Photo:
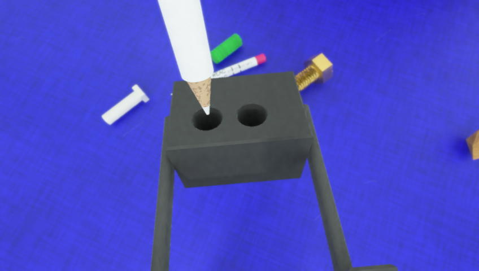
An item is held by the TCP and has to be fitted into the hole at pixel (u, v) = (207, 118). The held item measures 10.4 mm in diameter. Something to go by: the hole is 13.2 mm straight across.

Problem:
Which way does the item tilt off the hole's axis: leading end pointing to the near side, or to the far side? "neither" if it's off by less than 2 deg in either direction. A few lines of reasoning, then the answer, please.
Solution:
If it were straight, the item would be seen about 42° from end-on
It's seen about 50° from end-on
Its rear end leans 50 - 42 = 8° to the far side, so its leading end points to the near side
=> near side
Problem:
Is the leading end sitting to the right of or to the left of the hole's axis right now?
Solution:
right
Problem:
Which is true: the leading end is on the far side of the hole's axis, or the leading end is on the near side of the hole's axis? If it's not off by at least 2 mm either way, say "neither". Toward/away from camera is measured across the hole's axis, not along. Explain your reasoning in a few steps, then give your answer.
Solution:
Leading end at x=207, y=113, hole at x=207, y=118
Gap along the axis ≈ 12.4 mm
Pushed straight in, it lands at x=212, y=133
Its miss has a component of 16.3 px to the near side
Scale that way ≈ 1.83 px/mm
Offset = 16.3 / 1.83 = 8.9 mm
=> near side
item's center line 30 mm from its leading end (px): x=187, y=34
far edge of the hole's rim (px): x=204, y=107
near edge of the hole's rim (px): x=209, y=129
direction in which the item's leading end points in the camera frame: [0.10, 0.69, 0.72]
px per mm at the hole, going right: 2.3
